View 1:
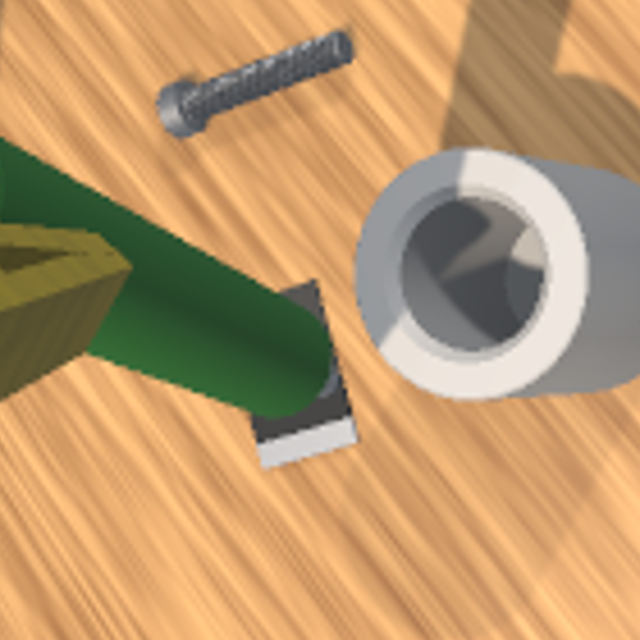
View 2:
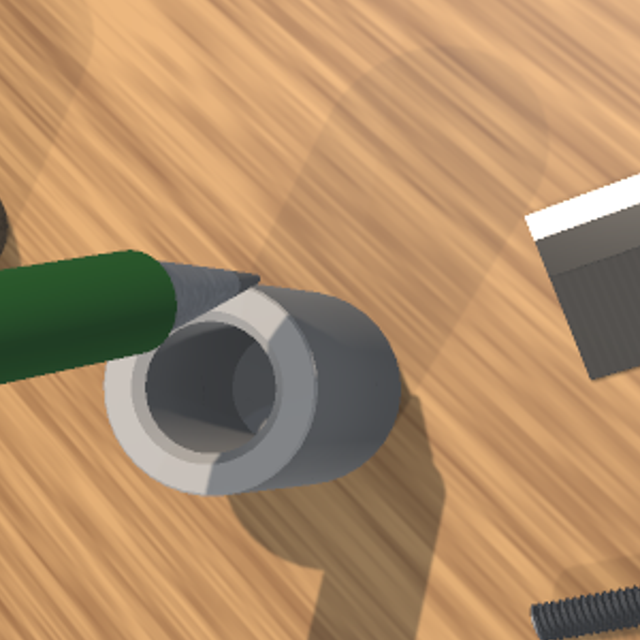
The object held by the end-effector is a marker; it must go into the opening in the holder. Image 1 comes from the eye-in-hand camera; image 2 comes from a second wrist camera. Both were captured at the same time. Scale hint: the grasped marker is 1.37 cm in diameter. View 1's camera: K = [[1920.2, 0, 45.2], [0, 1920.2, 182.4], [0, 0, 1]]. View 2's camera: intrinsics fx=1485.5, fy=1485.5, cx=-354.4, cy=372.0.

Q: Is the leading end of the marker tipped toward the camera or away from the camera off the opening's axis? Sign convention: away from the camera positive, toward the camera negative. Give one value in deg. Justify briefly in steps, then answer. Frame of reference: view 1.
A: Leading end at (335, 386)
50 mm back along its center line: (210, 329)
If it were straight, that would be at (109, 396)
The difference has a component of 90.8 px toward the camera
At about 7.8 px/mm, that's 90.8 / 7.8 = 11.6 mm
Its back end leans asin(11.6 / 50) = 13° that way, so its leading end points away from the camera
=> 13
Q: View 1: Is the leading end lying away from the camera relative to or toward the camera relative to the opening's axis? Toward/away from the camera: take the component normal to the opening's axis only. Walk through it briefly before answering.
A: View 1: leading end at (335, 386), opening at (464, 273)
View 2: leading end at (255, 279), opening at (204, 387)
Let g be the gap along the axis, d the offset away from view 1's camera, and s the offset downward in view 1
s ≈ 14.6 mm
In view 1 it looks 15.5 mm out along the axis: 0.42 g + 0.9 d - 0.06 s = 15.5
In view 2 it looks -6.7 mm out along the axis: 0.39 g - 0.92 d + 0.04 s = -6.7
Solving: g = 11.5 mm, d = 12.8 mm
=> away
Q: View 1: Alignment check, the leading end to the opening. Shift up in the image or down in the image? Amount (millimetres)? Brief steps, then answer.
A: Leading end at (335, 386), opening at (464, 273)
Gap along the axis ≈ 11.3 mm
Pushed straight in, it lands at (377, 384)
Its miss has a component of 111.2 px down in the image
Scale that way ≈ 7.63 px/mm
Offset = 111.2 / 7.63 = 14.6 mm
=> up, 14.6 mm
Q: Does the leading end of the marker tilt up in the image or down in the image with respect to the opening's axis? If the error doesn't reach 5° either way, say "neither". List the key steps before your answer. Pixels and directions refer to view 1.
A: Leading end at (335, 386)
50 mm back along its center line: (210, 329)
If it were straight, that would be at (109, 396)
The difference has a component of 68.5 px up in the image
At about 9.43 px/mm, that's 68.5 / 9.43 = 7.3 mm
Its back end leans asin(7.3 / 50) = 8° that way, so its leading end points down in the image
=> down
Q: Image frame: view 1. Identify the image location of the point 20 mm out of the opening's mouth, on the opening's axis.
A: (393, 269)
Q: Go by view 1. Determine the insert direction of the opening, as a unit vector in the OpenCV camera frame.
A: [0.61, 0.06, 0.79]
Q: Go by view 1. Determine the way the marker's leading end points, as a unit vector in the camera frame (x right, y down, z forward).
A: [0.40, 0.21, 0.89]
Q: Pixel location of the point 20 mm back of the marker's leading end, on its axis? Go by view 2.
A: (164, 296)
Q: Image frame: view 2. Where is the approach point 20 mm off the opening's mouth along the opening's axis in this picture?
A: (145, 387)
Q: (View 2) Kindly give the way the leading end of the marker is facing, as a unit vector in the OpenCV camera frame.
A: [0.83, -0.15, 0.54]
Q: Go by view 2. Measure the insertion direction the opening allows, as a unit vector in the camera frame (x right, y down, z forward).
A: [0.69, 0.01, 0.72]
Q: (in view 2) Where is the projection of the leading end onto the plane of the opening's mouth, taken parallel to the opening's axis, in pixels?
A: (286, 283)
